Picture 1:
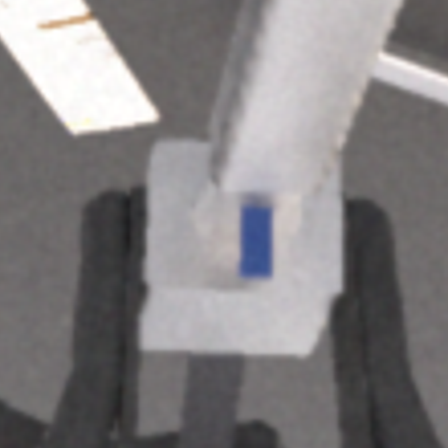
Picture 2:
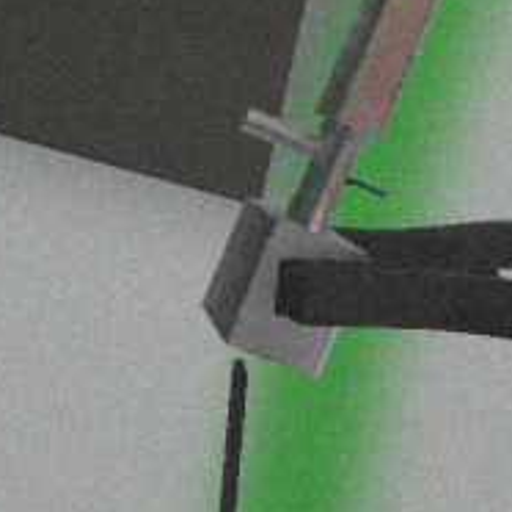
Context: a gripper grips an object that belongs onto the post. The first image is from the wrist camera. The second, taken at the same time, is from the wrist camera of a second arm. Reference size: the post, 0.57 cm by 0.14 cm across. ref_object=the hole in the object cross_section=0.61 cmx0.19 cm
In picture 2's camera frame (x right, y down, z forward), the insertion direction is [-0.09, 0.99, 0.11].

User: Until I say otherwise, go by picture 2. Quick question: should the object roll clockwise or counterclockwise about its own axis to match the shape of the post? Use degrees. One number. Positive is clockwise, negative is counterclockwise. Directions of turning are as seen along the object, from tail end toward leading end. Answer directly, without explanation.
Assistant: 5
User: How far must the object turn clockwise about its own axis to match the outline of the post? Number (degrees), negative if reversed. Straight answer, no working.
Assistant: 5
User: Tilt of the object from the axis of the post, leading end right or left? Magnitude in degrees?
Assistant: Left, 18 deg
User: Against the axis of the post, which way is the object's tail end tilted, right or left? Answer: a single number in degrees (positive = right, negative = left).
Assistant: 18
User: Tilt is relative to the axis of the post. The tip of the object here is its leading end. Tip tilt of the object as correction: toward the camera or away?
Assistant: As correction, the tip should be tilted 7° away from the camera.
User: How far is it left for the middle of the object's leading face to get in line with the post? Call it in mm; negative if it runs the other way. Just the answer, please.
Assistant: 1.8
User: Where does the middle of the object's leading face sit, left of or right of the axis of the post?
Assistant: Right
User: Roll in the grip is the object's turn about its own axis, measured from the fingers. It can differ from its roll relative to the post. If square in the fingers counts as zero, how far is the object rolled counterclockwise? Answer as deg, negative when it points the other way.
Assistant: -1
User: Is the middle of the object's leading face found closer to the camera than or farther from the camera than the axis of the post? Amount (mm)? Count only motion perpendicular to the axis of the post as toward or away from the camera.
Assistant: Closer, 0.1 mm
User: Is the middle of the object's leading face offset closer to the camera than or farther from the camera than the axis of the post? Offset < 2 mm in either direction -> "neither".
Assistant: neither
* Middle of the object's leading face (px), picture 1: [223, 281]
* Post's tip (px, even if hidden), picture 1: [225, 292]
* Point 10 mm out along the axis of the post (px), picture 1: [235, 220]
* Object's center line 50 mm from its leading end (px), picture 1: [310, 27]
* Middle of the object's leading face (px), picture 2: [256, 340]
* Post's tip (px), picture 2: [240, 366]
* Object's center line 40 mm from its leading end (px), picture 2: [379, 45]
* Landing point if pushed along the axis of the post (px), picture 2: [254, 368]
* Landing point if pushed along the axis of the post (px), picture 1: [220, 307]
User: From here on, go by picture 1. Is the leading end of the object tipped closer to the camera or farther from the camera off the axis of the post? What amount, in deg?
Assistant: Farther, 18 deg
